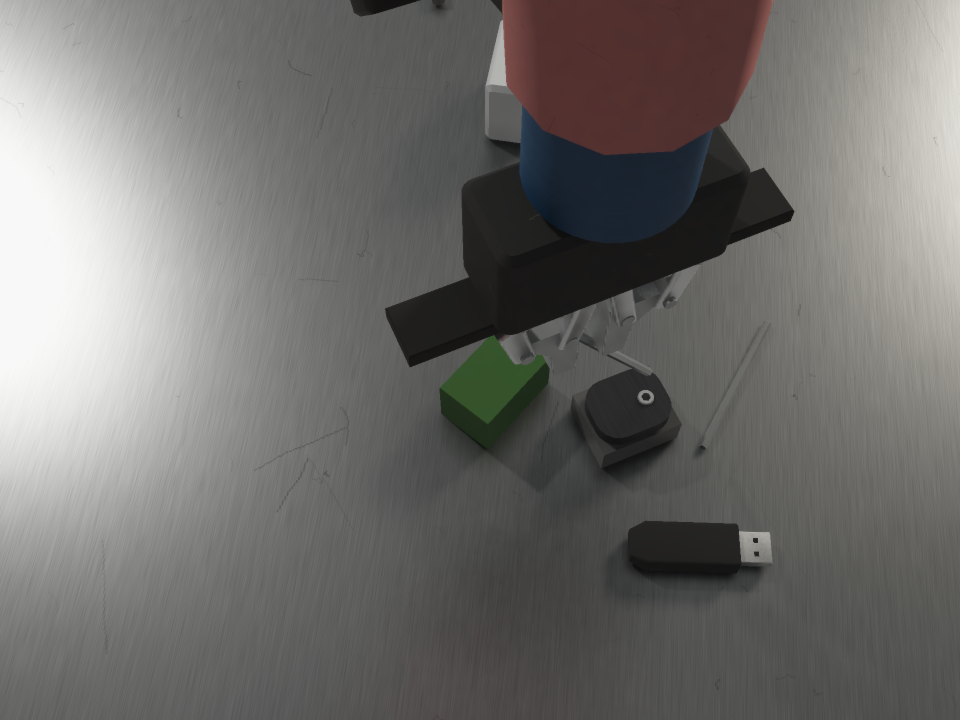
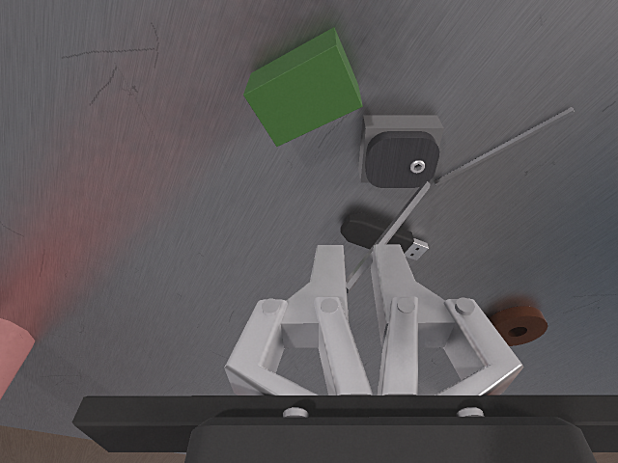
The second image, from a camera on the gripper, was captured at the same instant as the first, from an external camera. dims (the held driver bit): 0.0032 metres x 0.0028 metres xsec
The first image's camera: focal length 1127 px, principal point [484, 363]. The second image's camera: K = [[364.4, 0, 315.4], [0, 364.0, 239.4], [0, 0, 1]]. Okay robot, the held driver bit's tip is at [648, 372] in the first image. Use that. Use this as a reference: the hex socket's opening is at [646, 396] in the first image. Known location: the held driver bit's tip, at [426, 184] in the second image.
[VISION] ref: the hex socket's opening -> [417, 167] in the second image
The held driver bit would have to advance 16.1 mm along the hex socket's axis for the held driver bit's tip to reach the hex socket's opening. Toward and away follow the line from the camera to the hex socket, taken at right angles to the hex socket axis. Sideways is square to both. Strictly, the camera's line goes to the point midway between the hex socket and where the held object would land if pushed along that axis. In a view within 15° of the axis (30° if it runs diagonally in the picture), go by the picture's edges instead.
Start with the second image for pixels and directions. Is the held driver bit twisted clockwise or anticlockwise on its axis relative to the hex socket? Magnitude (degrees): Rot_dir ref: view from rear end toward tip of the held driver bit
Can't tell exactly from this view: probably between 19.0° clockwise and 11.0° anticlockwise. I'd look again from closer, or from another side.

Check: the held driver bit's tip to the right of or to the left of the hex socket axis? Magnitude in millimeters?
Right, 1 mm

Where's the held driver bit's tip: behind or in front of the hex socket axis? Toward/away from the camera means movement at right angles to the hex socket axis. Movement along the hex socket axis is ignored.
In front

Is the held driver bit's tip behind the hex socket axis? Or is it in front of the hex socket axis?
In front

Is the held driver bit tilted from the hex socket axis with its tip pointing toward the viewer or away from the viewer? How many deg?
Away, 17.1°

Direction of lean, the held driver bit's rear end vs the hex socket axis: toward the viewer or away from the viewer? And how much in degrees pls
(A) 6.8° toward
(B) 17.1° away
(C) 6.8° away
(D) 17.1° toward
D

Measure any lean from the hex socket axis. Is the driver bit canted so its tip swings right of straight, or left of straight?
Right

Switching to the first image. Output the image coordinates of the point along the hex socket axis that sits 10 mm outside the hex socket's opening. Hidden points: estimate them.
[649, 384]

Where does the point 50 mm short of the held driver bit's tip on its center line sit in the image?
[590, 342]

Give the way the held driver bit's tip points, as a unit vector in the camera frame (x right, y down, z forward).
[0.51, 0.21, 0.83]

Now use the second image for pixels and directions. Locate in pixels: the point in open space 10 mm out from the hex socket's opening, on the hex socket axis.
[422, 180]

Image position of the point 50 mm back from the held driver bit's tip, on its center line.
[368, 259]

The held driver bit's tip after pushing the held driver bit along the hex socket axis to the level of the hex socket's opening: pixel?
[418, 162]

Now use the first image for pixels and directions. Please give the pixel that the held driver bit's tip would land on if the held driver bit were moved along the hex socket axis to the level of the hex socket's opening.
[643, 391]

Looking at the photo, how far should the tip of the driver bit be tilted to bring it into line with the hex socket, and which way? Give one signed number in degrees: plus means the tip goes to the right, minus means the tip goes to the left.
-25.1°

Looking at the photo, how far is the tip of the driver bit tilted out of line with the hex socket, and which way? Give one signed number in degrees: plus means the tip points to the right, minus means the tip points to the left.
25.1°
